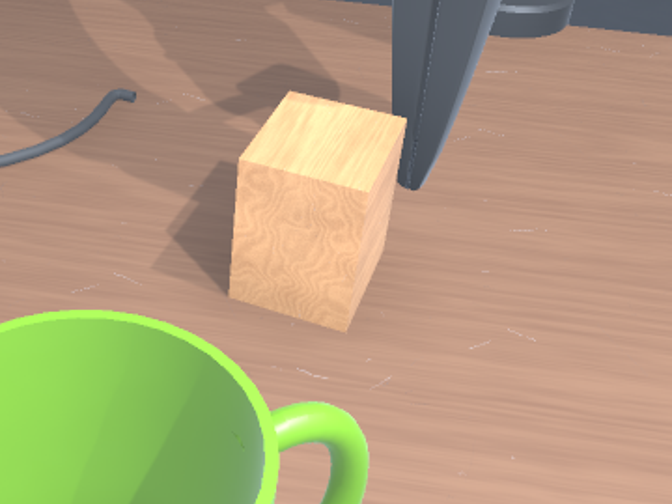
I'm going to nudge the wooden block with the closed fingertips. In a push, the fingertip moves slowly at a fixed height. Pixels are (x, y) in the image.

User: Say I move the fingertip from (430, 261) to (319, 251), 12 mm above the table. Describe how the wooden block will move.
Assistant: It slides along with almost no turn.
